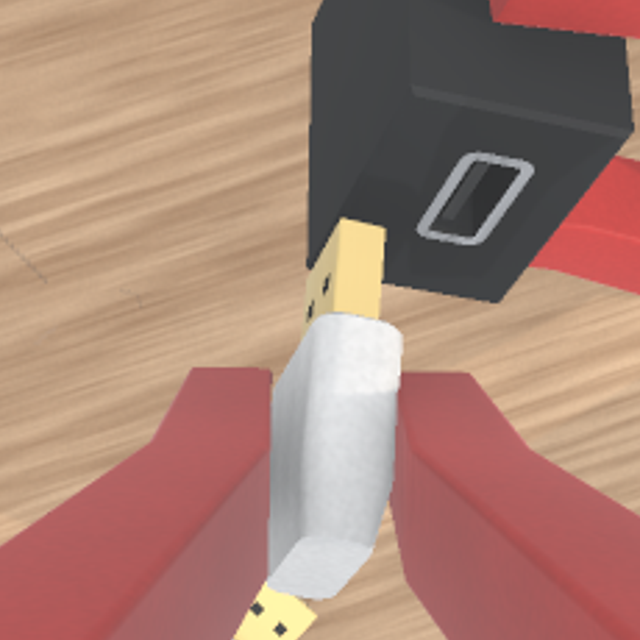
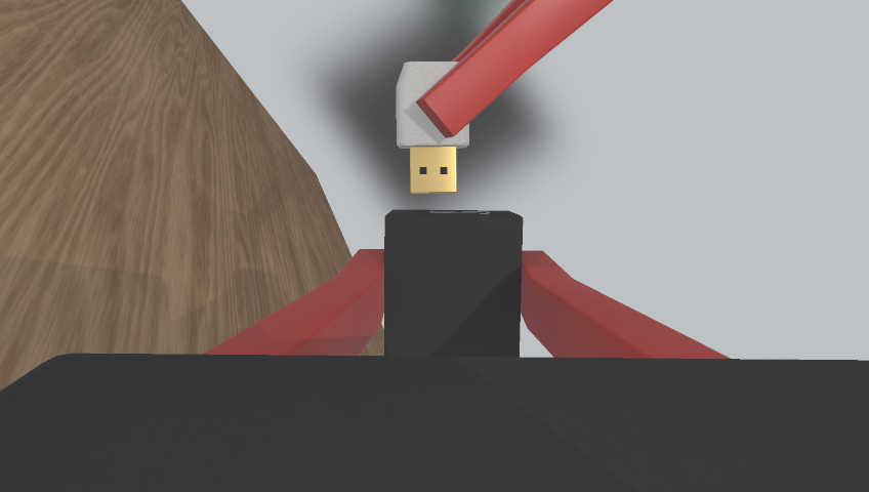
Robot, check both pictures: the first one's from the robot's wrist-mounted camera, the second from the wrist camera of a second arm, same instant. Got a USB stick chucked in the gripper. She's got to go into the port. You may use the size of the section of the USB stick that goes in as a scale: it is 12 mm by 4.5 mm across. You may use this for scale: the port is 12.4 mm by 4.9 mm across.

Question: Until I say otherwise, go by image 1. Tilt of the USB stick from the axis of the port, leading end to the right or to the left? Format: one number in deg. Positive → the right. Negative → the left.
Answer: +4
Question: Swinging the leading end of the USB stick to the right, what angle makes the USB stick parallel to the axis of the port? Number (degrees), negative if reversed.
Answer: -4
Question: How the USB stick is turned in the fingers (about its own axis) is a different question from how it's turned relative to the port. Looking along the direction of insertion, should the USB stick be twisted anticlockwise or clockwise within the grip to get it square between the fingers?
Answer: anticlockwise
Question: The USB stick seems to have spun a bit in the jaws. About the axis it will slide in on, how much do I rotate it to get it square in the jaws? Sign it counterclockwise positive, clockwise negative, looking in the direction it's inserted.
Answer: 14°
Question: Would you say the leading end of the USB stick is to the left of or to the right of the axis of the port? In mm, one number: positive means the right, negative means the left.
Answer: -12.5
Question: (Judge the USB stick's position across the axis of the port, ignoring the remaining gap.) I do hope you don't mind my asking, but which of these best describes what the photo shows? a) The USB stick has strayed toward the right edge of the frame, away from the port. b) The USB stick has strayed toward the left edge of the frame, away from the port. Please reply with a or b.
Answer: b
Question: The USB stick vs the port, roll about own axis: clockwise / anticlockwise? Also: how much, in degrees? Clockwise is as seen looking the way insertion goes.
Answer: 1° anticlockwise
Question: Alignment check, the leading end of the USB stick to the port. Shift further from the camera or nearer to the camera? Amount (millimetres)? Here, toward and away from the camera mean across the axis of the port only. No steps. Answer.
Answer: 2.2 mm nearer
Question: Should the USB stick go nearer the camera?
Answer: Yes
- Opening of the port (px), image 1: (473, 200)
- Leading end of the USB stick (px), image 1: (345, 253)
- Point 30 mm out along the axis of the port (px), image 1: (483, 480)
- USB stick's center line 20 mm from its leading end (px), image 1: (329, 436)
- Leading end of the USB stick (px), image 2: (433, 193)
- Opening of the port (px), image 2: (460, 212)
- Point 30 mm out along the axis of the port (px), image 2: (461, 86)
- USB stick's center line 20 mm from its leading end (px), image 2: (432, 115)
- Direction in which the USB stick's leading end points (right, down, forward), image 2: [0.01, 1.00, 0.05]
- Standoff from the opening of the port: 4.4 mm
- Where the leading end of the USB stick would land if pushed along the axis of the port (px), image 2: (433, 209)
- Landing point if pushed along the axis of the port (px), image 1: (345, 216)
